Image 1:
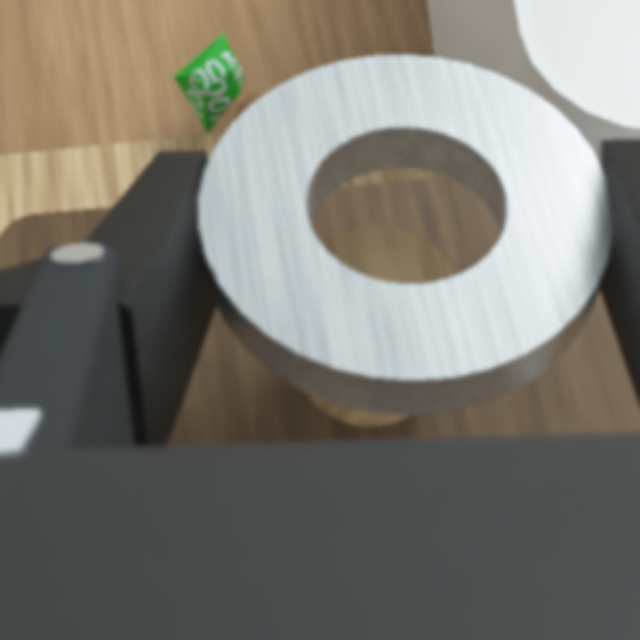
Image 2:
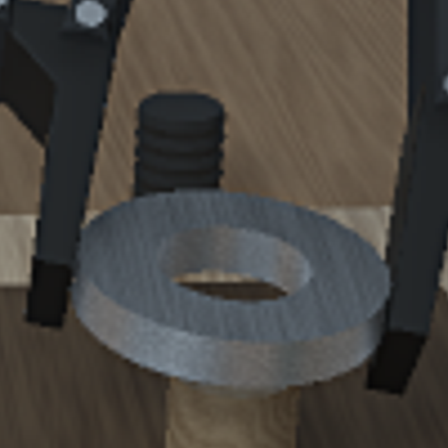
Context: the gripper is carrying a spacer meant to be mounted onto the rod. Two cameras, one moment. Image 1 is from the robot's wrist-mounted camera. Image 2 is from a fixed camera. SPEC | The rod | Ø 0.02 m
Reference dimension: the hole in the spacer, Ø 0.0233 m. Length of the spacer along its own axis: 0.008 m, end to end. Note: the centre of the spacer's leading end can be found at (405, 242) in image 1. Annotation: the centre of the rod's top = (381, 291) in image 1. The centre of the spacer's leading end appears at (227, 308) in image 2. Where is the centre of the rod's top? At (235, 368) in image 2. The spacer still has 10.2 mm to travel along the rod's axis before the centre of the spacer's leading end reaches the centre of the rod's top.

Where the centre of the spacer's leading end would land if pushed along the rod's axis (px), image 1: (396, 286)

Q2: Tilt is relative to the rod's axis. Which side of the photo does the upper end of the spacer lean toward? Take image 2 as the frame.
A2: The right.

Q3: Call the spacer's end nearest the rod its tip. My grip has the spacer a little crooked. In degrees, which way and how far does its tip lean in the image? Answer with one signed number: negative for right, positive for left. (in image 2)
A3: 4°

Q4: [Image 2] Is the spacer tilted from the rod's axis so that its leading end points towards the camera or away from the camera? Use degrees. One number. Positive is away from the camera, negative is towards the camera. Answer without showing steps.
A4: 4

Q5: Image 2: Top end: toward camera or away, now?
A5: toward
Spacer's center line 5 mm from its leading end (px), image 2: (231, 279)
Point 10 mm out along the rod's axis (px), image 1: (389, 248)
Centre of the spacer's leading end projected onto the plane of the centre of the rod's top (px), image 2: (223, 369)
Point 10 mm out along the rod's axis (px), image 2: (239, 308)
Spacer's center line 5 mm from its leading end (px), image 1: (406, 216)

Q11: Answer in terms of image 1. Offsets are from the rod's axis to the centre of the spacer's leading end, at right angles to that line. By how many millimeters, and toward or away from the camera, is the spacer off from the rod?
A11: 1.1 mm away from the camera.

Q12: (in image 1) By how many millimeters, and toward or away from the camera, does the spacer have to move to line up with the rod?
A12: 1.1 mm toward the camera.
